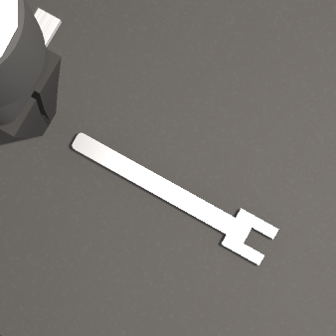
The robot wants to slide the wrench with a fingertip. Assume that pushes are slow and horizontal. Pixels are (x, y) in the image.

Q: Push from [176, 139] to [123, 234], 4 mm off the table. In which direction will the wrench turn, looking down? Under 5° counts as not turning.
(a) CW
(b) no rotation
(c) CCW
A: c
